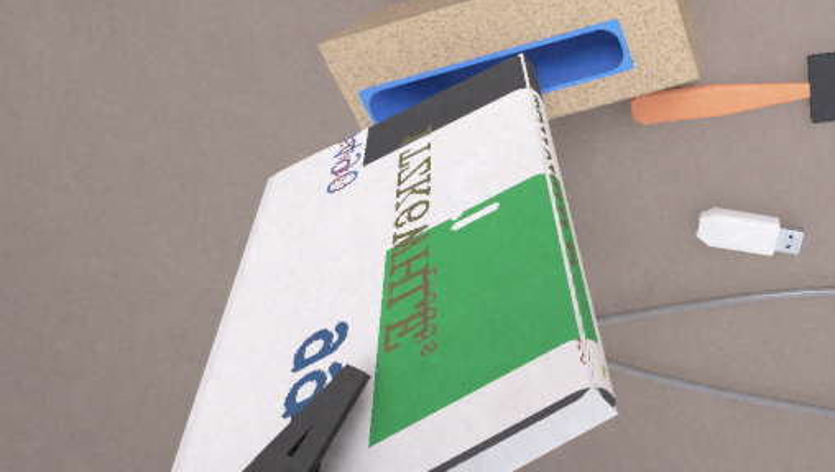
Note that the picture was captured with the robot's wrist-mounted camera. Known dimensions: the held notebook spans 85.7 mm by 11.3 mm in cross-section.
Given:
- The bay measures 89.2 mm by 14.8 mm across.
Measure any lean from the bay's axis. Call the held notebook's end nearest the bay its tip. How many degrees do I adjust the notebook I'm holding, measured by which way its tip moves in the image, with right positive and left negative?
19°
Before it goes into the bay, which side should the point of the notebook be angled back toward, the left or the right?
It should be angled back toward the right.
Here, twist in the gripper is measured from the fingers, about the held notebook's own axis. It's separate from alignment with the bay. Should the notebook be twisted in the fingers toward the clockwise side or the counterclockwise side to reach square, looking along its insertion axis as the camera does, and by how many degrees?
the counterclockwise side, 32 degrees
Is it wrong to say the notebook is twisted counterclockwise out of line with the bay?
No
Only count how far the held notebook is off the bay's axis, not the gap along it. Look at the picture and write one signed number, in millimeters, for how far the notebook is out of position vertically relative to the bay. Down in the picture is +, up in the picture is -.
+7.9 mm
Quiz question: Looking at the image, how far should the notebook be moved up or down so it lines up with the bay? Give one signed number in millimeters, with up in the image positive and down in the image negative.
+7.9 mm
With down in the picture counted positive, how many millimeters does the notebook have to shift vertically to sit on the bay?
-7.9 mm
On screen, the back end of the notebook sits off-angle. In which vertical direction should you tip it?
Up
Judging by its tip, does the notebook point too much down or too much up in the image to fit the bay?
up
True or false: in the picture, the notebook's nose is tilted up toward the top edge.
True
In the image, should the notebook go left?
No
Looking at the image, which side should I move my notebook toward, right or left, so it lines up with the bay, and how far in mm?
Right, 23.0 mm
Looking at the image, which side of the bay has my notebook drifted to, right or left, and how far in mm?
Left, 23.0 mm
